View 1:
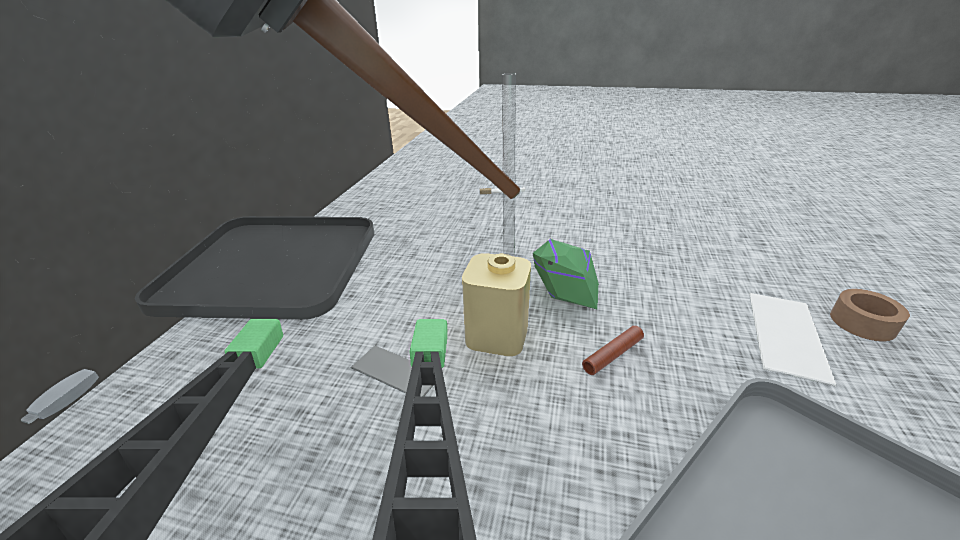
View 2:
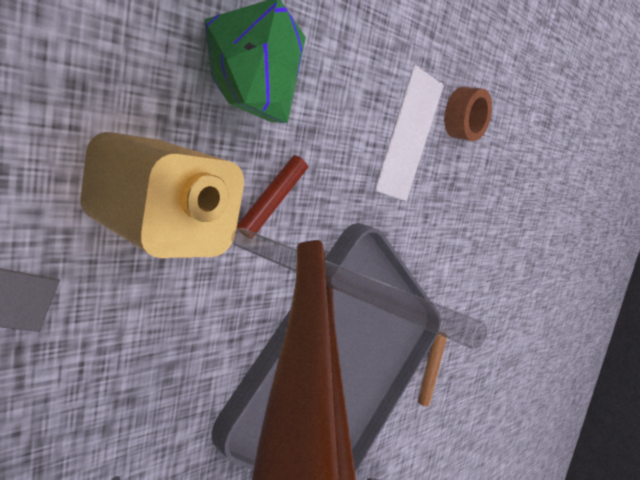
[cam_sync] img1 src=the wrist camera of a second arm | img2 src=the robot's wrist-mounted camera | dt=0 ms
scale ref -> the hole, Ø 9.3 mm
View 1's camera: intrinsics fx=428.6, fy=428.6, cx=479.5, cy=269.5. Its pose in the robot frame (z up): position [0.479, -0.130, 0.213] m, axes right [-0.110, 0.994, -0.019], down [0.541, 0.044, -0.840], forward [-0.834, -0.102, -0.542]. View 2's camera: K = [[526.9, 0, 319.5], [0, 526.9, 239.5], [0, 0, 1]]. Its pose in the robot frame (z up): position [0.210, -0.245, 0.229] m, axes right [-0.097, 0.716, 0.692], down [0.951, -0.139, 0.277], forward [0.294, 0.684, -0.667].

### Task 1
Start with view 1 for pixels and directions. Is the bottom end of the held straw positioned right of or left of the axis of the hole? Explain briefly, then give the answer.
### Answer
Leading end at (509, 253), hole at (501, 260)
Gap along the axis ≈ 12.1 mm
Pushed straight in, it lands at (508, 270)
Its miss has a component of 7.4 px right
Scale that way ≈ 1.66 px/mm
Offset = 7.4 / 1.66 = 4.5 mm
Final answer: right

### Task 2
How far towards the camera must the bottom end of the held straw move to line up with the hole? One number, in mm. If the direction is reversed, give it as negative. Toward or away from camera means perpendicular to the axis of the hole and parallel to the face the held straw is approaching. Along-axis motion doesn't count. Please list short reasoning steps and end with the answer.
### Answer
View 1: leading end at (509, 253), hole at (501, 260)
View 2: leading end at (239, 237), hole at (208, 199)
Let g be the gap along the axis, d the offset away from view 1's camera, and s the offset to the right in view 1
s ≈ 4.4 mm
In view 1 it looks 4.2 mm out along the axis: 0.85 g + 0.52 d - 0.01 s = 4.2
In view 2 it looks 8.3 mm across the axis (down is positive): -0.89 d - 0.45 s = 8.3
Solving: g = 12.1 mm, d = -11.6 mm
Final answer: -11.6

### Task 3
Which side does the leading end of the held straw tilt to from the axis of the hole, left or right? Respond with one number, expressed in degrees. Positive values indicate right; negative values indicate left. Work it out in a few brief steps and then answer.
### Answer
Leading end at (509, 253)
50 mm back along its center line: (509, 167)
If it were straight, that would be at (510, 168)
The difference has a component of 1.8 px left
At about 1.95 px/mm, that's 1.8 / 1.95 = 0.9 mm
Its tail end leans asin(0.9 / 50) = 1° that way, so its leading end points right
Final answer: 1

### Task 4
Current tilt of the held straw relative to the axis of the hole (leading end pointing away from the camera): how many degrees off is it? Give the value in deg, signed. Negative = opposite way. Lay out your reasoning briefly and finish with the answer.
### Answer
If it were straight, the held straw would be seen about 59° from end-on
It's seen about 62° from end-on
Its tail end leans 62 - 59 = 3° away from the camera, so its leading end points towards the camera
Final answer: -3

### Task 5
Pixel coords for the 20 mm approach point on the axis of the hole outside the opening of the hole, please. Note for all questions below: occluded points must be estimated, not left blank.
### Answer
(501, 231)

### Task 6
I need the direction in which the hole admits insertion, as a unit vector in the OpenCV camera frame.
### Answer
[0.02, 0.84, 0.54]

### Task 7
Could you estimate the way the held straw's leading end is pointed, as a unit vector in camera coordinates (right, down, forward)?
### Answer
[0.03, 0.86, 0.50]

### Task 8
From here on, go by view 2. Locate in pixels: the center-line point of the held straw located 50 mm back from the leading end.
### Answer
(340, 279)

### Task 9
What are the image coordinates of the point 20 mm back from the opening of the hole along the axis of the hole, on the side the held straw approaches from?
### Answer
(242, 212)

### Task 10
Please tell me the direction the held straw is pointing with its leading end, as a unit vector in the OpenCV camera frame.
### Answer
[-0.68, -0.24, 0.69]

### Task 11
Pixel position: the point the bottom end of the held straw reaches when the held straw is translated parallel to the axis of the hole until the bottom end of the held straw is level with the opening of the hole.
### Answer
(219, 228)

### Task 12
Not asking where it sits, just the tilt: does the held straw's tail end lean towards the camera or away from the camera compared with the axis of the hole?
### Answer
towards

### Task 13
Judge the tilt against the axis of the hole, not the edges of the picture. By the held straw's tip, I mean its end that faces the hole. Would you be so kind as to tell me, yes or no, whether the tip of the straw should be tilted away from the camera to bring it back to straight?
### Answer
No

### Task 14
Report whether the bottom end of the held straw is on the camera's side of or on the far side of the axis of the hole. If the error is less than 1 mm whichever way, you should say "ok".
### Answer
far side

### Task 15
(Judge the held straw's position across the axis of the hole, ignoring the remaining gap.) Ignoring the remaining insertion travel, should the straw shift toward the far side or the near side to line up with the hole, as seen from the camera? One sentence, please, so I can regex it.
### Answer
It should shift toward the near side.
